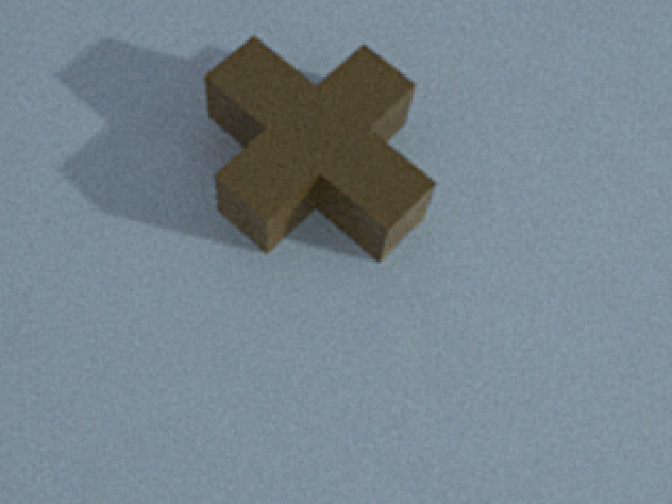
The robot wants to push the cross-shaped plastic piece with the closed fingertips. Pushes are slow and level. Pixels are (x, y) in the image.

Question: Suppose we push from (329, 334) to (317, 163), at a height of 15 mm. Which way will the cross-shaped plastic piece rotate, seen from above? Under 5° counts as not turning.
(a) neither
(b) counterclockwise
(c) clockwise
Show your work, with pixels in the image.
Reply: In the image, it goes mostly up.
The center of mass is at (316, 148).
The push's line passes through the center of mass.
Pushing up, through the center of mass, slides it with almost no turn.
Answer: a
